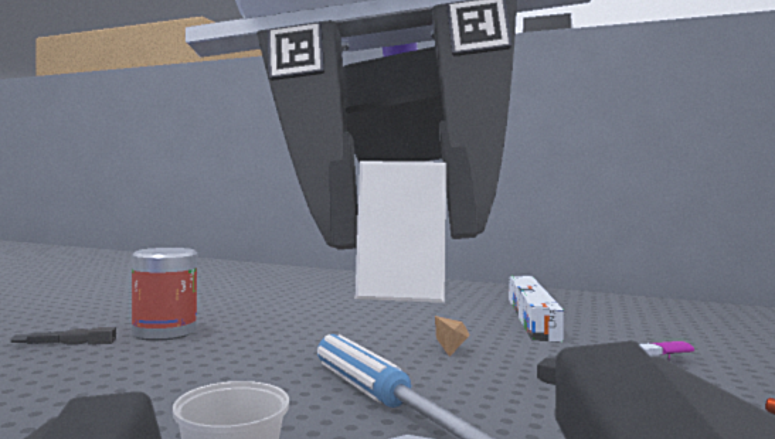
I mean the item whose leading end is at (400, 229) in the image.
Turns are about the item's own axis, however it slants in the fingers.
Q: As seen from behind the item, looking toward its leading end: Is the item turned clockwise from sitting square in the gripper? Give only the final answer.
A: no
